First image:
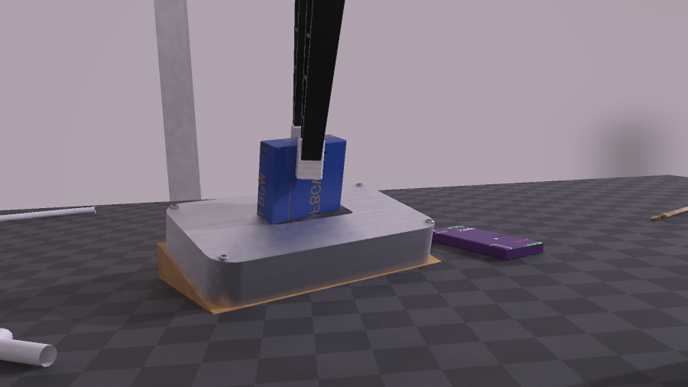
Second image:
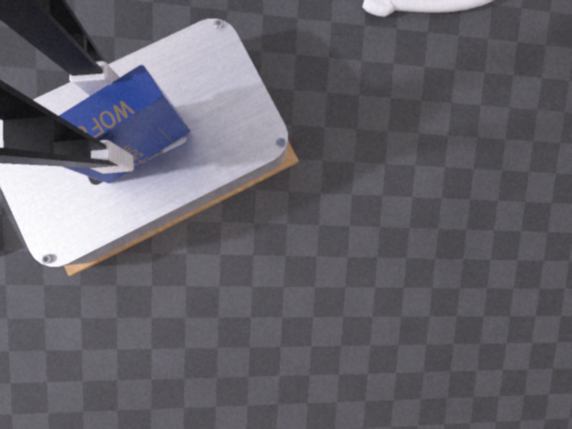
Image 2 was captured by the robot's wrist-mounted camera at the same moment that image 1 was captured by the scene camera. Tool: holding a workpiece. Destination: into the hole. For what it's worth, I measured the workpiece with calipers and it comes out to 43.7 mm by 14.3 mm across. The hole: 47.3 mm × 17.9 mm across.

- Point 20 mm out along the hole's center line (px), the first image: (310, 175)
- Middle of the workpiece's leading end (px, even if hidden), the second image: (141, 145)
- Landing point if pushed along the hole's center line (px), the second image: (142, 145)
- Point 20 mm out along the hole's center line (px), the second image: (111, 131)
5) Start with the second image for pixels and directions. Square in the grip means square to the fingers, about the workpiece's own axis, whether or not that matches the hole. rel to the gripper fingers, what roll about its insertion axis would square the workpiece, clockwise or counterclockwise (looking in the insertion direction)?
clockwise
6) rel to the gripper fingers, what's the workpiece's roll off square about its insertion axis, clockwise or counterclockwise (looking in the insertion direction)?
counterclockwise
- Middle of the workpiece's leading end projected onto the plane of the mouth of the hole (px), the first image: (299, 212)
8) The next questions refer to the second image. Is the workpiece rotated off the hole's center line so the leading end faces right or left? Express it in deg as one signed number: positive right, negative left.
0
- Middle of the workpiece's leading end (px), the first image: (299, 212)
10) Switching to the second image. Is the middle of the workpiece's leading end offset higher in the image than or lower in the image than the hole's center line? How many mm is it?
0.5 mm higher
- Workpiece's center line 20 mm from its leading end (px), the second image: (122, 130)
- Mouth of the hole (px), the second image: (132, 146)
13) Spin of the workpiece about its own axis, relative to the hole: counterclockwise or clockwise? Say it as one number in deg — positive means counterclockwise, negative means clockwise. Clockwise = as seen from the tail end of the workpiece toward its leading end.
7
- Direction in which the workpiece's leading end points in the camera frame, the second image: [-0.02, 0.09, 1.00]
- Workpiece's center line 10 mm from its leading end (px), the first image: (301, 194)
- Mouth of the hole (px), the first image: (307, 212)
